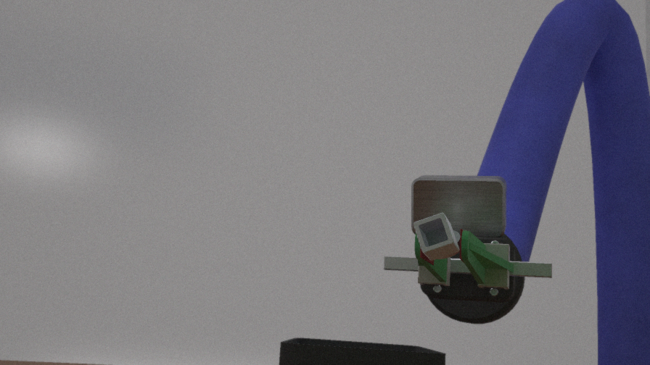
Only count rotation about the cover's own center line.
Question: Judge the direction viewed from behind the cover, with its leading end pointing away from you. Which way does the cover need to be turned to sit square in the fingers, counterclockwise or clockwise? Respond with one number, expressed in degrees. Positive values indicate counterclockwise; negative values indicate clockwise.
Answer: 21
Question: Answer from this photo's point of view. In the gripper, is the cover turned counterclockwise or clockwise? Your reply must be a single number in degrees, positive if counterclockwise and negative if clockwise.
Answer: 21
